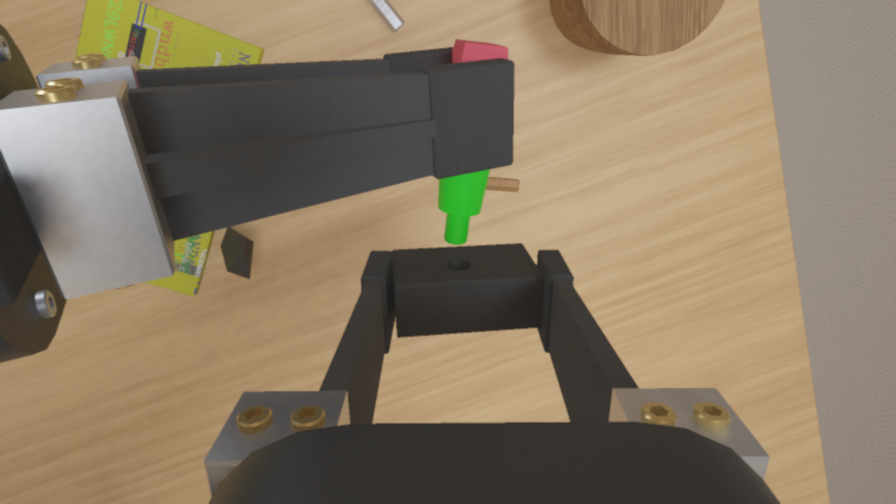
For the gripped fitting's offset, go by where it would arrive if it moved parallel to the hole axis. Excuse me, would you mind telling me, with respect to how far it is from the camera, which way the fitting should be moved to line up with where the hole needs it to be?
Farther from the camera
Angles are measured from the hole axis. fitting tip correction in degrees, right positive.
6
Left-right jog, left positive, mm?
-0.9 mm
